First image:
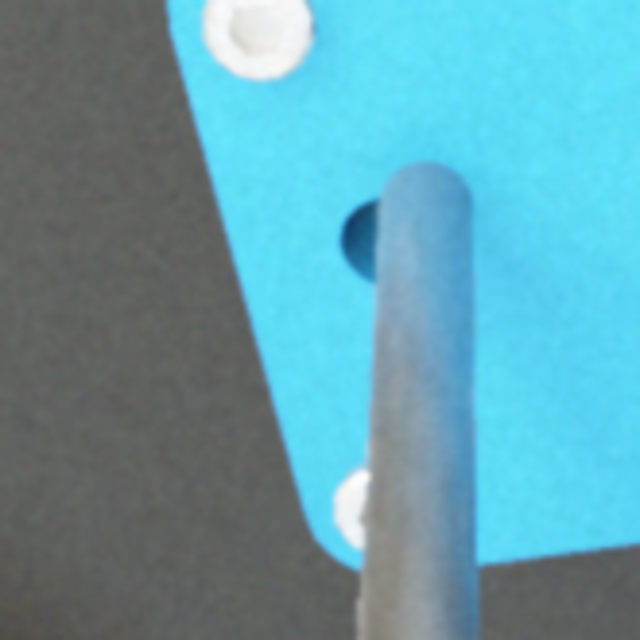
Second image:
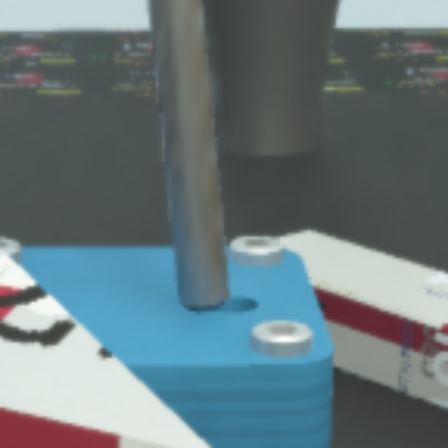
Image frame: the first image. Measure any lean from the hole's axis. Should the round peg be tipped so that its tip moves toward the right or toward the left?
Its tip should move toward the right.
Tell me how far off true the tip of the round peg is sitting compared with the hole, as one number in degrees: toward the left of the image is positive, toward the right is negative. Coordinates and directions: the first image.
6°
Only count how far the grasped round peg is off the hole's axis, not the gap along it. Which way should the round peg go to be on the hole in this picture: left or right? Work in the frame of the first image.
left
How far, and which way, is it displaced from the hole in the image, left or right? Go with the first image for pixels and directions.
1.6 mm right
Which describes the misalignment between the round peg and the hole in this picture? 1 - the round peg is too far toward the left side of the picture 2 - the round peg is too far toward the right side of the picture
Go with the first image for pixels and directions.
2
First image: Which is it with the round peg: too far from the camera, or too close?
Too close to the camera, 3.8 mm.
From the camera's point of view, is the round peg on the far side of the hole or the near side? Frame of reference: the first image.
The near side
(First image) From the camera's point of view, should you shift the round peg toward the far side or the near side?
The far side
